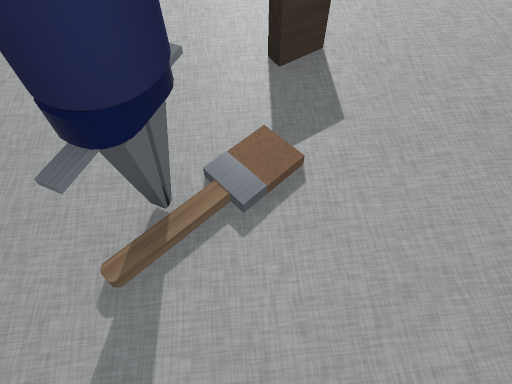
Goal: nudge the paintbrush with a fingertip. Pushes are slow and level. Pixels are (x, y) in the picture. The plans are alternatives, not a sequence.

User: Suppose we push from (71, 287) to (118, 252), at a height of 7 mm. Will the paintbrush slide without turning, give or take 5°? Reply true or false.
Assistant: true

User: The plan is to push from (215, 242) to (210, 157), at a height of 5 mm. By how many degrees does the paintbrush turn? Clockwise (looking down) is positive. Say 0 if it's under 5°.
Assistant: 40

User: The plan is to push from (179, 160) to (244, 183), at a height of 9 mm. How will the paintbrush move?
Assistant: It slides, and turns clockwise by about 20° (seen from above).

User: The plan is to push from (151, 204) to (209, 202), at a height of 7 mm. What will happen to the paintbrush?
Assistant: It slides, and turns counterclockwise by about 15° (seen from above).

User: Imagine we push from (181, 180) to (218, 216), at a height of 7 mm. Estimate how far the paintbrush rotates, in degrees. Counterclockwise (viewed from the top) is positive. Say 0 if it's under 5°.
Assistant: 24

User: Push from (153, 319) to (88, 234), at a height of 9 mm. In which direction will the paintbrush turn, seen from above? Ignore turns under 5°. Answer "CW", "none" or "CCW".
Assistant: CW

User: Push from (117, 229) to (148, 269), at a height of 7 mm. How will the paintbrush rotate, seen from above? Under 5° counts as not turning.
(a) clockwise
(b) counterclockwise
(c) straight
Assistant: b

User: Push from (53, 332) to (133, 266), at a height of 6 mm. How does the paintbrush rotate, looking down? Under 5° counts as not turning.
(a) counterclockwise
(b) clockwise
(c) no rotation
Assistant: c

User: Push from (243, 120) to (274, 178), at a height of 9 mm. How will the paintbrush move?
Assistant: It slides, and turns clockwise by about 30° (seen from above).

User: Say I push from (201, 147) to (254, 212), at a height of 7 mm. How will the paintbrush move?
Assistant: It slides, and turns clockwise by about 30° (seen from above).

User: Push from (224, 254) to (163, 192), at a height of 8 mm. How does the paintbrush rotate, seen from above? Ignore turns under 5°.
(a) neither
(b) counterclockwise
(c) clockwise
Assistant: c

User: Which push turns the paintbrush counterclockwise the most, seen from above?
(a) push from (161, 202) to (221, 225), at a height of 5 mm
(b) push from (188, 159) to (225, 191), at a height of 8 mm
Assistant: (a)
